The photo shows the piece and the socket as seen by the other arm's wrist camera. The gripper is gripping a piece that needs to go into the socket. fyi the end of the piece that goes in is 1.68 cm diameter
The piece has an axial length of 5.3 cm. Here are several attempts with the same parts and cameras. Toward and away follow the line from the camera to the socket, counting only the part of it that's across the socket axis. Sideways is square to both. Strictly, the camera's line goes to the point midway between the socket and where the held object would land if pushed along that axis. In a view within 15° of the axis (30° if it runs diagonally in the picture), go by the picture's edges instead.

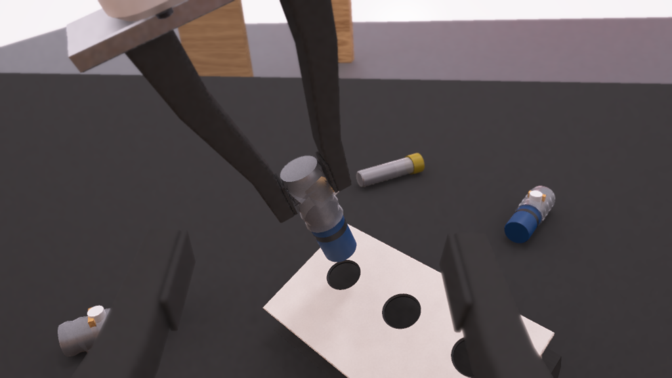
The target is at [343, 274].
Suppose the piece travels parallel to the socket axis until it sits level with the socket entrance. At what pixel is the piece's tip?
[351, 272]

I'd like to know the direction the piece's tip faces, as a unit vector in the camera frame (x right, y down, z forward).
[0.35, 0.74, 0.57]

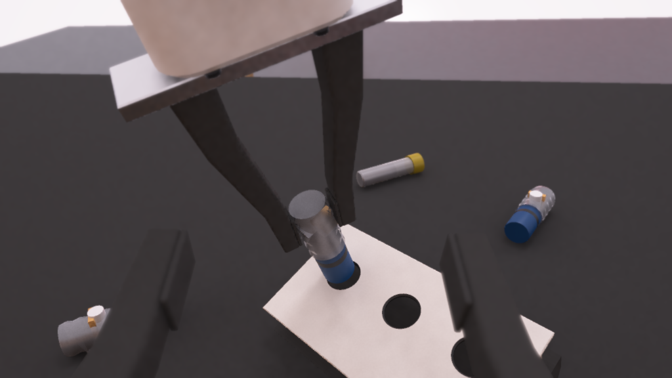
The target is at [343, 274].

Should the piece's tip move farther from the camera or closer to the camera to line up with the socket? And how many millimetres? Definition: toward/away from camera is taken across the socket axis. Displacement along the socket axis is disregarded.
2 mm closer

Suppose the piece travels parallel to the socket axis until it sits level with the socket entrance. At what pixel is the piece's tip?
[340, 272]

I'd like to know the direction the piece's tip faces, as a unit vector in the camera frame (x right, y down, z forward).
[0.28, 0.68, 0.68]

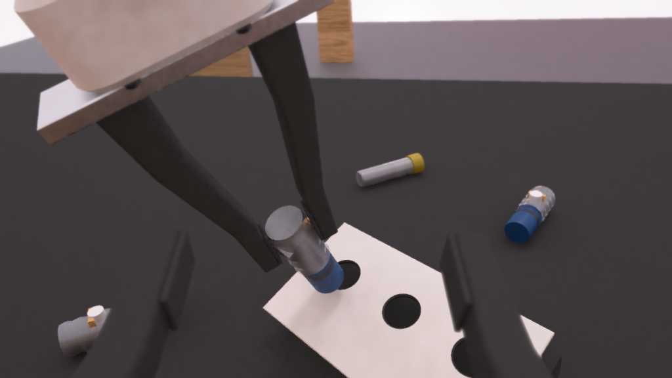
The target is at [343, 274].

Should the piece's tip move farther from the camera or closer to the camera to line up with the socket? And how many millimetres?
5 mm farther

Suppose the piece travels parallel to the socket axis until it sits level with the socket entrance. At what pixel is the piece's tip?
[333, 287]

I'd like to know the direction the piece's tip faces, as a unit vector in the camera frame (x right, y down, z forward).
[0.35, 0.59, 0.73]

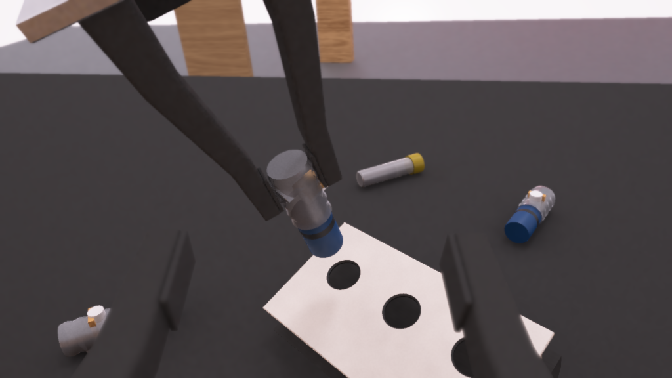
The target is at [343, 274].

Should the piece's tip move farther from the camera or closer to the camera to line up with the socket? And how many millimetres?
4 mm farther

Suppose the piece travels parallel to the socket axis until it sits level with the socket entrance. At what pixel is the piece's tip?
[344, 279]

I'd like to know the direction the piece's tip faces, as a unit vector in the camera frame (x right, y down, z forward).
[0.29, 0.69, 0.67]

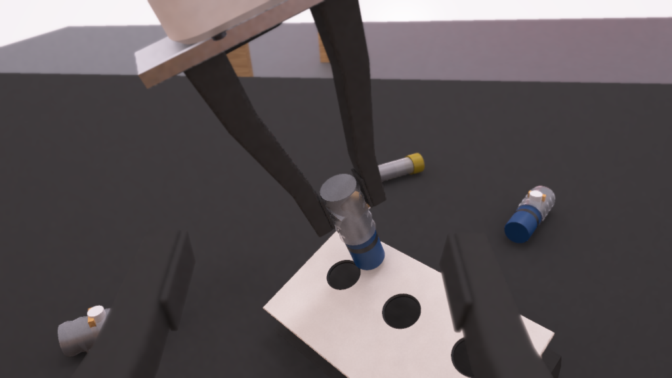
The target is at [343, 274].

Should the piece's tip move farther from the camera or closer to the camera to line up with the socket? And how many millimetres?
1 mm closer

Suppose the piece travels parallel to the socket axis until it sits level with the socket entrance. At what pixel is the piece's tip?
[370, 260]

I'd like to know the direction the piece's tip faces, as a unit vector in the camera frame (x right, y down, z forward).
[0.32, 0.70, 0.64]
